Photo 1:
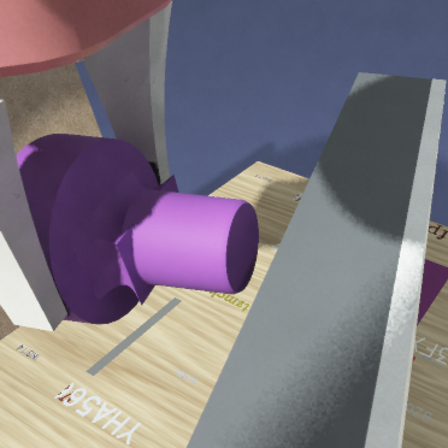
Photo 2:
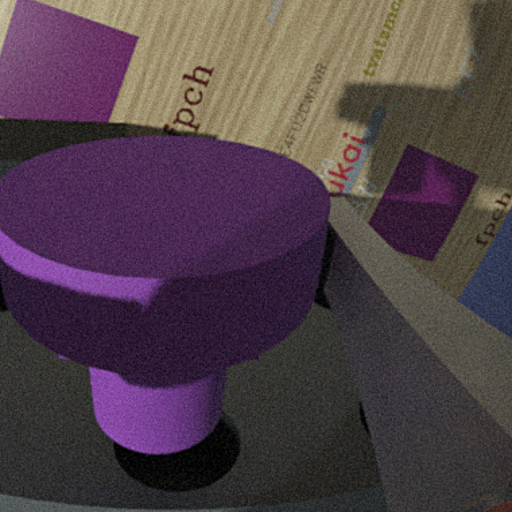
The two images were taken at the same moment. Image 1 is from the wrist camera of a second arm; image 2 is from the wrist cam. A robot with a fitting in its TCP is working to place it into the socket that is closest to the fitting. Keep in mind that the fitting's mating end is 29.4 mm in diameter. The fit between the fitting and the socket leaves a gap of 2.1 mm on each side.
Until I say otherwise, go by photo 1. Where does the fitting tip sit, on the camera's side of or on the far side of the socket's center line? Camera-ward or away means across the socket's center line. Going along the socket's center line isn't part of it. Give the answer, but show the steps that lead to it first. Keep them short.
Photo 1: leading end at [243, 247], socket at [307, 251]
Photo 2: leading end at [158, 407], socket at [177, 440]
Let g be the gap along the axis, d the offset away from photo 1's camera, and s the offset downward in photo 1
s ≈ 1.2 mm
In photo 1 it looks 19.6 mm out along the axis: 0.97 g - 0.23 d = 19.6
In photo 2 it looks 8.0 mm out along the axis: 0.58 g + 0.59 d + 0.56 s = 8.0
Solving: g = 18.8 mm, d = -6.0 mm
=> Camera's side
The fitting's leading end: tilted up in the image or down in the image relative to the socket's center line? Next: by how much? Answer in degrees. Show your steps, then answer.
Leading end at [243, 247]
50 mm back along its center line: [89, 230]
If it were straight, that would be at [90, 229]
The difference has a component of 1.0 px down in the image
At about 3.17 px/mm, that's 1.0 / 3.17 = 0.3 mm
Its back end leans asin(0.3 / 50) = 0° that way
=> 0°
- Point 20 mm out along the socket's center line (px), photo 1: [246, 244]
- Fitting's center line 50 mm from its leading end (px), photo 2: [159, 223]
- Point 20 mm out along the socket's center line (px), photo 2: [180, 394]
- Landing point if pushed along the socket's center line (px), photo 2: [156, 449]
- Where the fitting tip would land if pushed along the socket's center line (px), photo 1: [302, 255]
